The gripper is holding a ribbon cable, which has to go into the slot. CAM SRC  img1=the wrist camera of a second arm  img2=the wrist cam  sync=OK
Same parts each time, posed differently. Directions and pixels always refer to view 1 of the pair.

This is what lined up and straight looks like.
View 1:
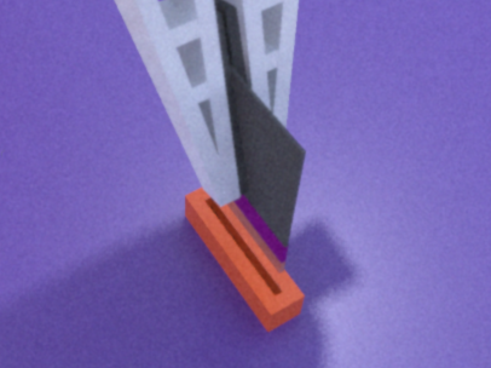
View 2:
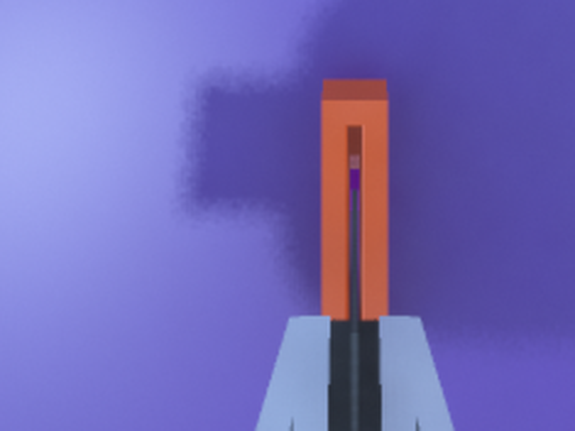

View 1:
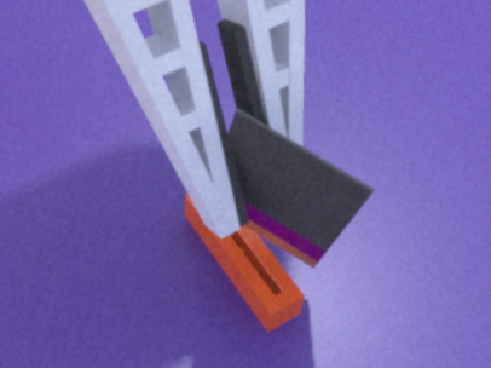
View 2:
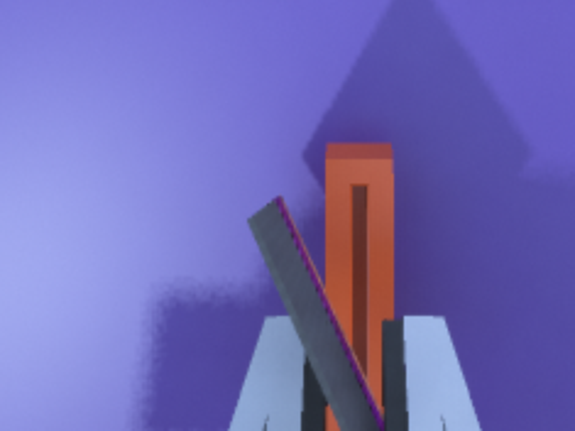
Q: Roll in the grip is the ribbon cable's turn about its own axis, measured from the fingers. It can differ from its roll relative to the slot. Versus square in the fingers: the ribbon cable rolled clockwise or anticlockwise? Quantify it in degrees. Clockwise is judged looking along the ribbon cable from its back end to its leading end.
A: 27.6 degrees anticlockwise

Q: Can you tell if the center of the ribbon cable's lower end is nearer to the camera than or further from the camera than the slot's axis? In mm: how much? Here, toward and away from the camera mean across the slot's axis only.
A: 1.6 mm further

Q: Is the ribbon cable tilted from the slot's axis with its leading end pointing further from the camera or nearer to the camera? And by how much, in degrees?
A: 9.4 degrees further

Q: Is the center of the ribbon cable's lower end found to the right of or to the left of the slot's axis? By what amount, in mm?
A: 3.6 mm right

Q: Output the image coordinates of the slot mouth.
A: (242, 243)

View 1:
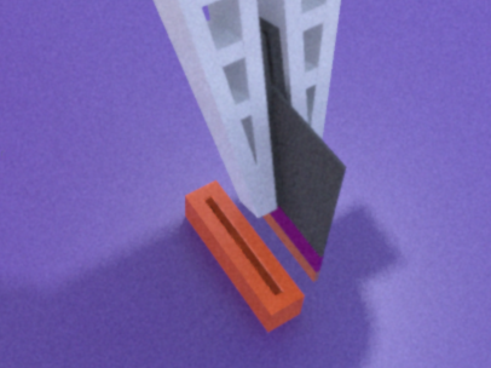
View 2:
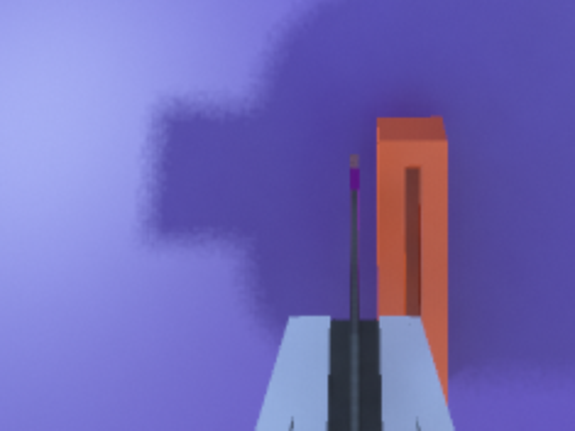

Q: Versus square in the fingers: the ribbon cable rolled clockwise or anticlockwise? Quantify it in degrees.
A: 0.0 degrees

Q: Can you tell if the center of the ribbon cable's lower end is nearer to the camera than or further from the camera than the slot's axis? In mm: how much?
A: 2.4 mm further

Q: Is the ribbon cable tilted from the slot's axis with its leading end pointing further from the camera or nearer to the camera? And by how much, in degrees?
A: 0.0 degrees

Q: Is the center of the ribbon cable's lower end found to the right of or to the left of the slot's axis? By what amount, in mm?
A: 7.3 mm right

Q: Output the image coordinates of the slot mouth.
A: (242, 243)

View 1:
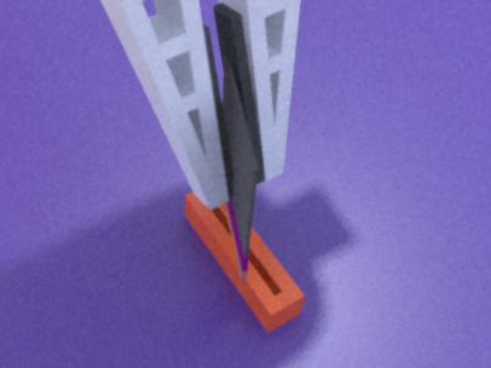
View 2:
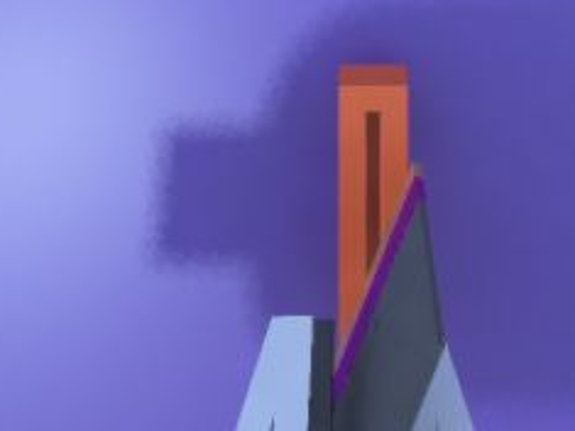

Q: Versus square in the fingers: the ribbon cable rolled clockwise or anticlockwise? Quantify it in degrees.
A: 21.8 degrees clockwise

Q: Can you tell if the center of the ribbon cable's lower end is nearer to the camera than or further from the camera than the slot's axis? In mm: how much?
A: 3.1 mm further

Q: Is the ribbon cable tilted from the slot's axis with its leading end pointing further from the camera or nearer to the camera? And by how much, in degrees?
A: 0.0 degrees

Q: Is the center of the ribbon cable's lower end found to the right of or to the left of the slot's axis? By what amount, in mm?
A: 2.6 mm left

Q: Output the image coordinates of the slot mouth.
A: (242, 243)
